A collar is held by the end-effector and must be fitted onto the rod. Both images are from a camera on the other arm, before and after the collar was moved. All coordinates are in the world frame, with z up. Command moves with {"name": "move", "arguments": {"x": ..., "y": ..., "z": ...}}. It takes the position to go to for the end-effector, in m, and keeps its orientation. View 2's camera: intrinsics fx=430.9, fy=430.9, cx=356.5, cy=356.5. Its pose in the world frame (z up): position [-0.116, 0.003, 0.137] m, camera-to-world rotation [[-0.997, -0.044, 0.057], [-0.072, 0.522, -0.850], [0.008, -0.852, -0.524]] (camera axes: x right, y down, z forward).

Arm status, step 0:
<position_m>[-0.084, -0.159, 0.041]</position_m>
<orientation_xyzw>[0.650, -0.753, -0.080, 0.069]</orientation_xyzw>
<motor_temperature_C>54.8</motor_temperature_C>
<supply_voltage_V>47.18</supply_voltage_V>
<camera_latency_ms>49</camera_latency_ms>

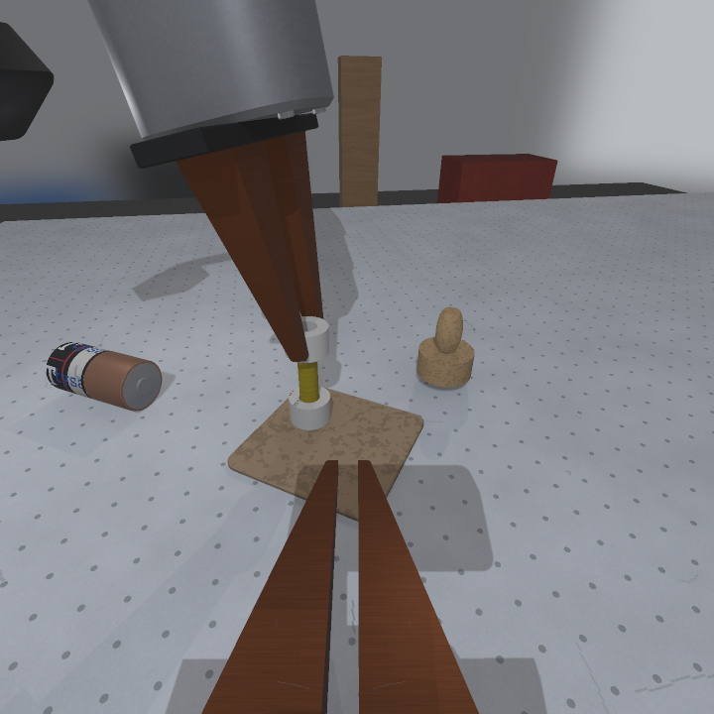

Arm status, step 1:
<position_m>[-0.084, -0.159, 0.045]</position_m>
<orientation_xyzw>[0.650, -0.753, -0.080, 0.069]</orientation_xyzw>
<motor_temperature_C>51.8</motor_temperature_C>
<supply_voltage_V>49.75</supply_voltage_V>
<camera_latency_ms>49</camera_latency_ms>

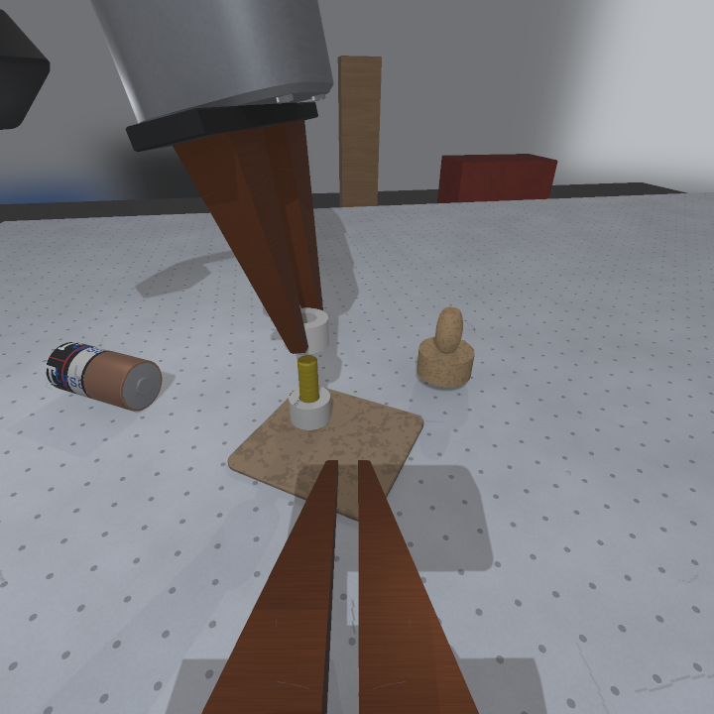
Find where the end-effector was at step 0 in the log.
[-0.084, -0.159, 0.041]
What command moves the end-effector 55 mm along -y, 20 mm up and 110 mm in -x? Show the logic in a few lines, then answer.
Now at [-0.084, -0.159, 0.045]
Move by [-0.110, -0.055, 0.020]
x: -0.084 - 0.110 = -0.194
y: -0.159 - 0.055 = -0.214
z: 0.045 + 0.020 = 0.065
Answer: {"name": "move", "arguments": {"x": -0.194, "y": -0.214, "z": 0.065}}
